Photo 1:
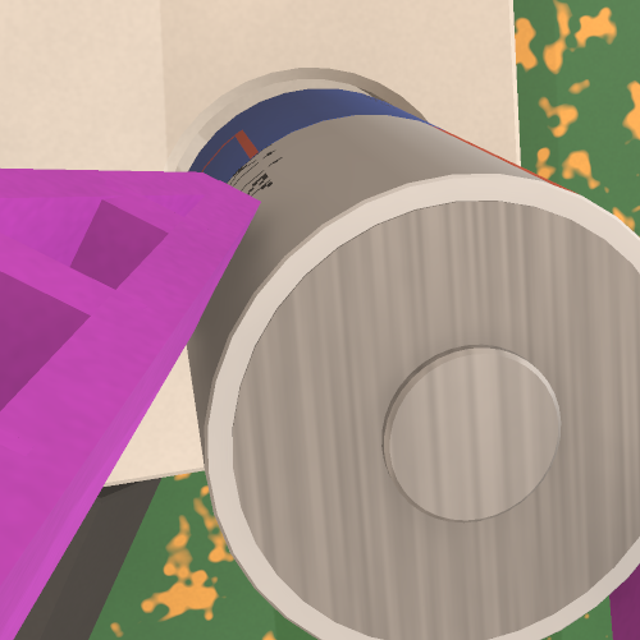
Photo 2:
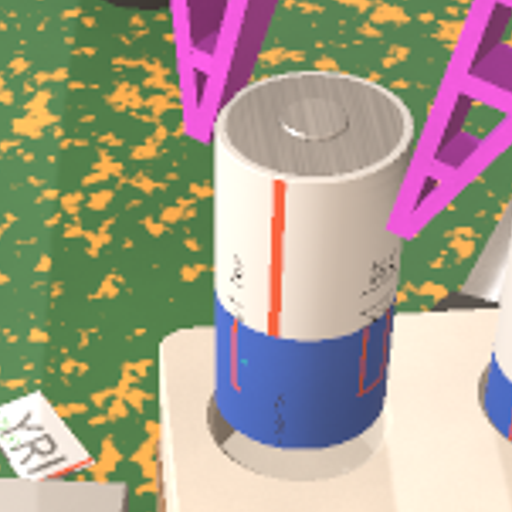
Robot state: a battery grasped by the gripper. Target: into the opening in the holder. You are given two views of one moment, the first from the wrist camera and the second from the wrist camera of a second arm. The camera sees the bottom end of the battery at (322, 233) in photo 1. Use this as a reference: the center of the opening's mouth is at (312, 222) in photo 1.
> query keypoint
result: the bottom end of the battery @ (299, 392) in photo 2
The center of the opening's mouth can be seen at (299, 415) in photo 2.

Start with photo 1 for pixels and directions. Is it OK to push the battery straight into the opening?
Yes. It's lined up and straight, so push it straight in.
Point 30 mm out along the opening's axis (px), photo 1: (360, 283)
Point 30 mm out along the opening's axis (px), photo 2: (305, 296)
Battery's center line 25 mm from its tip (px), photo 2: (305, 291)
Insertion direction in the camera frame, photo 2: [0.07, 0.68, 0.73]
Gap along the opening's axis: 6 mm
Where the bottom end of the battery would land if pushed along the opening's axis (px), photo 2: (298, 414)
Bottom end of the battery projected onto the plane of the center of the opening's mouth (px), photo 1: (314, 223)
